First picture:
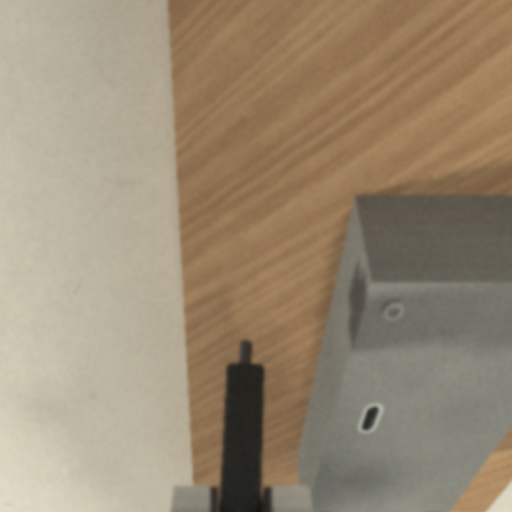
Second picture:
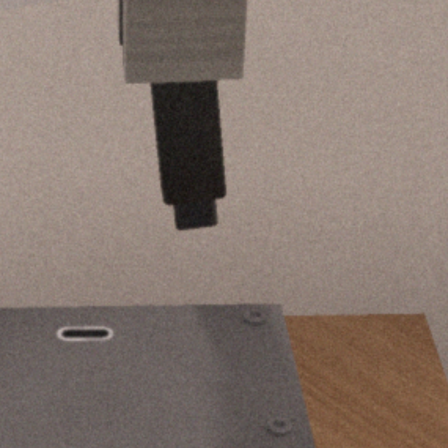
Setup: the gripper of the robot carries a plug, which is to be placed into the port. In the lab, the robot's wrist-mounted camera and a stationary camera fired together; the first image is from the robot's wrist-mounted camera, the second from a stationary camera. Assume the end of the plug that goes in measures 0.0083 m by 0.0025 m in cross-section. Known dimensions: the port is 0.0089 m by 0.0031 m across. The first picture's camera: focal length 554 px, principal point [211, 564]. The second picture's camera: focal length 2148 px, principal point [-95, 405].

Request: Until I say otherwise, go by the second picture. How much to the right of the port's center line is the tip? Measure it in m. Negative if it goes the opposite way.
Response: 0.020

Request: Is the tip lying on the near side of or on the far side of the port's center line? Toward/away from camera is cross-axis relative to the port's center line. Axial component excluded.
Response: Far side

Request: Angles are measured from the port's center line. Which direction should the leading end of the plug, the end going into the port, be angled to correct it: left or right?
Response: left

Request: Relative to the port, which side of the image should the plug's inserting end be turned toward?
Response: Left

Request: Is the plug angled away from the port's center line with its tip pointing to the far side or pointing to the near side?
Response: Near side
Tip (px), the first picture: [245, 353]
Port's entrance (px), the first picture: [370, 418]
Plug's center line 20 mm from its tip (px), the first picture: [241, 438]
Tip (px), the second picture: [196, 226]
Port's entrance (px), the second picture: [85, 333]
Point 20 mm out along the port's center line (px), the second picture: [87, 239]
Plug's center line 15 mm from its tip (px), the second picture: [190, 156]
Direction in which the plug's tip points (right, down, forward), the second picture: [0.15, 0.83, 0.53]
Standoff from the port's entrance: 0.003 m
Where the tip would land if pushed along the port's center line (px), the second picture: [195, 240]
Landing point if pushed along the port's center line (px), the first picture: [244, 341]
